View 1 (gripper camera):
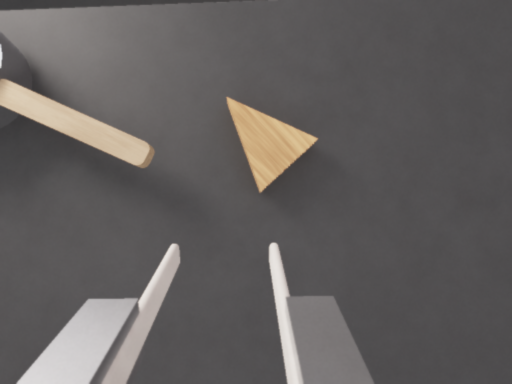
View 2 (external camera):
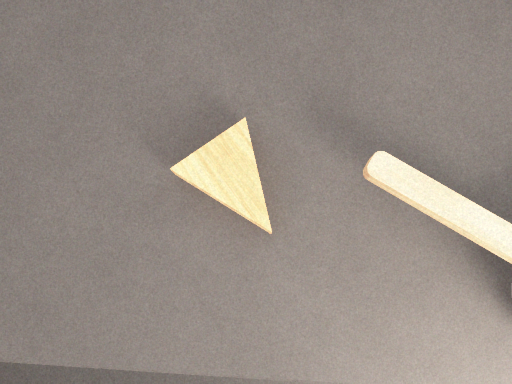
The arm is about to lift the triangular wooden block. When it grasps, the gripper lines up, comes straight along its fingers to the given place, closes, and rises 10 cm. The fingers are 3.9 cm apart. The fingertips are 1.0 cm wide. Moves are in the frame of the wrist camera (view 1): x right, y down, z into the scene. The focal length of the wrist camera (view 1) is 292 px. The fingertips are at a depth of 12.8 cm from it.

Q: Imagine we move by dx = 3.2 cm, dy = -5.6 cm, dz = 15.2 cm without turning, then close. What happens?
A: A finger hits the triangular wooden block on the way in.

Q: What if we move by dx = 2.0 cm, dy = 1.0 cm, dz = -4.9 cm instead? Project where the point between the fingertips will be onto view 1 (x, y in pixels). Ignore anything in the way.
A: (281, 329)
